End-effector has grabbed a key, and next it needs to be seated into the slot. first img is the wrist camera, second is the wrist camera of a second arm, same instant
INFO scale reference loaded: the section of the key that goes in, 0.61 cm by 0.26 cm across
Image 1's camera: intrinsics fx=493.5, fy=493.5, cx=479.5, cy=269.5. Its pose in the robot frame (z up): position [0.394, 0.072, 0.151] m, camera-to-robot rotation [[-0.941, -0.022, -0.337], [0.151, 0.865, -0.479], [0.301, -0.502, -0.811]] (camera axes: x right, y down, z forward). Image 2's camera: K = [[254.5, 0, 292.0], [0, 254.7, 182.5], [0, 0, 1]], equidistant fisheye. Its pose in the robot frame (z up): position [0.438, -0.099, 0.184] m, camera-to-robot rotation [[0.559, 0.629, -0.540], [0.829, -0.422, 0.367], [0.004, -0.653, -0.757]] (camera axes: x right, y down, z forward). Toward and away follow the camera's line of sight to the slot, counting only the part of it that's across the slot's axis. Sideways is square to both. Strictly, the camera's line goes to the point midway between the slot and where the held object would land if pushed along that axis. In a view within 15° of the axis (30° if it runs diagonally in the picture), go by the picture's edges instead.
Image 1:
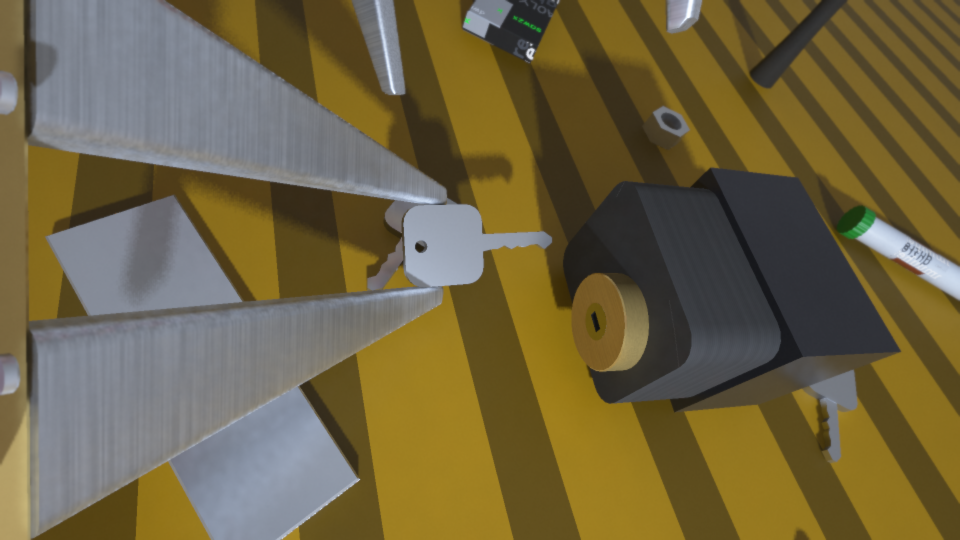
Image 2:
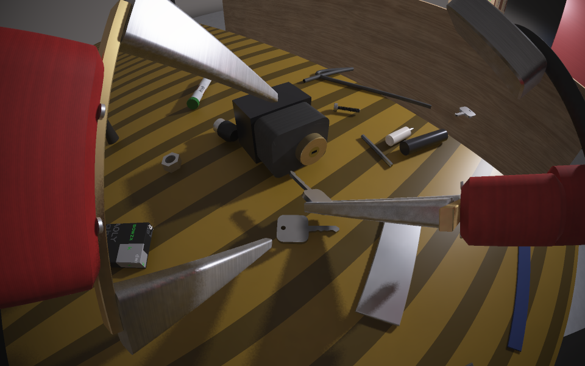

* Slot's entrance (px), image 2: [314, 152]
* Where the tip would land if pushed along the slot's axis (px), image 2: [285, 166]
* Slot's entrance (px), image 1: [595, 321]
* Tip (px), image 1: [550, 239]

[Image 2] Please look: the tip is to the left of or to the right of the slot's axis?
Left

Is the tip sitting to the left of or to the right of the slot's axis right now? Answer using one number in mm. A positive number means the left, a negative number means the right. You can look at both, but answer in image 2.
28.0
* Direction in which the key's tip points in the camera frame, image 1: [0.94, -0.07, 0.34]
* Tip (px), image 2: [290, 172]

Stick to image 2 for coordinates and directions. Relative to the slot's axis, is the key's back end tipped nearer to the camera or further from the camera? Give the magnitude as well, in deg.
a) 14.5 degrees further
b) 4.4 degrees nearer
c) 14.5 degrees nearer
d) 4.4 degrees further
d

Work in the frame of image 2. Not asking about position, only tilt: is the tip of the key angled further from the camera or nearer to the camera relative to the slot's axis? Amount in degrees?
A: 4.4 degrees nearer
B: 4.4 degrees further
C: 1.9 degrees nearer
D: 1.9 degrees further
A
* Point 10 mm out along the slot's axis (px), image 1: [568, 322]

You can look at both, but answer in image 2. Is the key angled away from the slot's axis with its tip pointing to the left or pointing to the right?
Left

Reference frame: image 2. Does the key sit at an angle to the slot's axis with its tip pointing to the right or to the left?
Left
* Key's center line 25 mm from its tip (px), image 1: [483, 243]
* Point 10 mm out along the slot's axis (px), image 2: [320, 158]

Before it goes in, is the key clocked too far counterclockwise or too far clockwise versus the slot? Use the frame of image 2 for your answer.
clockwise

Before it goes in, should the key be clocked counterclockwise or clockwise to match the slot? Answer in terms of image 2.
counterclockwise
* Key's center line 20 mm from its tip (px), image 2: [305, 186]
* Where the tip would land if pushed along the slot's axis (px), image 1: [569, 240]
